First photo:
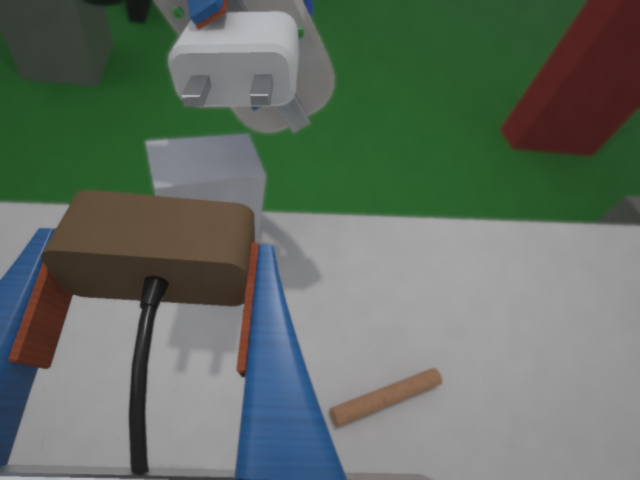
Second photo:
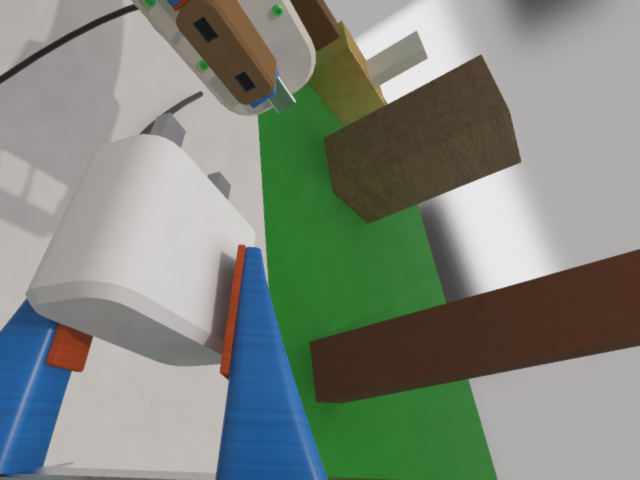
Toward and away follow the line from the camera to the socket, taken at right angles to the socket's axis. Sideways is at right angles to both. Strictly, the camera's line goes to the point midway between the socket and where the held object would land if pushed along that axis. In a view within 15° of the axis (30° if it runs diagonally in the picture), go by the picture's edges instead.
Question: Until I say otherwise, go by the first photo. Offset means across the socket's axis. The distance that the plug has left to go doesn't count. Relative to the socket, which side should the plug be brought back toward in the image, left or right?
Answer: Left
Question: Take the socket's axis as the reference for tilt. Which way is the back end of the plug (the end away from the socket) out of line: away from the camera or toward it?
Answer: Away from the camera
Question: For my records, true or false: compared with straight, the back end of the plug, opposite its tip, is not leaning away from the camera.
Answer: False
